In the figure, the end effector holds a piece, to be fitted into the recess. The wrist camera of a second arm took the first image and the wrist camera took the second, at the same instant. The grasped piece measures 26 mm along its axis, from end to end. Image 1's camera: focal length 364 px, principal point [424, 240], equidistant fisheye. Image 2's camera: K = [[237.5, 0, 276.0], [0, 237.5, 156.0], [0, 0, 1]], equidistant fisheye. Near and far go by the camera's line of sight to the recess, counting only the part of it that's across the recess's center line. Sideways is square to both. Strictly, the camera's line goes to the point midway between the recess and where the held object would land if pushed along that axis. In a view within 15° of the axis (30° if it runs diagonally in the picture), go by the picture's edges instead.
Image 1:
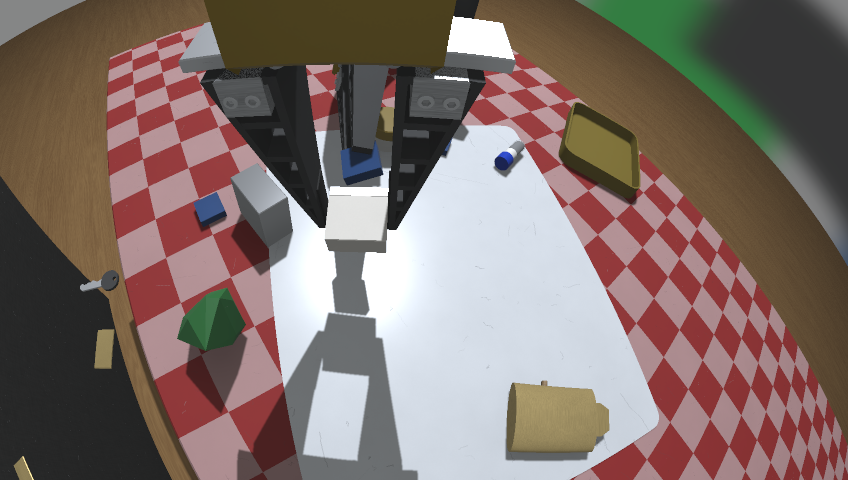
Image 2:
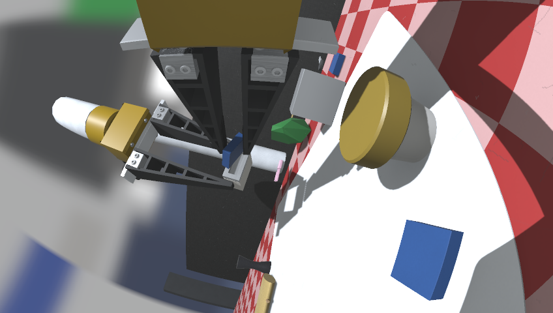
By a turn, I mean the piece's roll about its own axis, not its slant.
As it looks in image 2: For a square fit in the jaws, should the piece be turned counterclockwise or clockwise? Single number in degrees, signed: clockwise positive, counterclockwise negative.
-30
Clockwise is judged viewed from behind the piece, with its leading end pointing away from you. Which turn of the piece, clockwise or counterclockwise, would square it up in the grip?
Counterclockwise
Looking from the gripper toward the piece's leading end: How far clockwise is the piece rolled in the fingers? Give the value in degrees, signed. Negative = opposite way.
30
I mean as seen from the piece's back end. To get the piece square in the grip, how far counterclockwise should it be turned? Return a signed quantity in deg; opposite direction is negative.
30
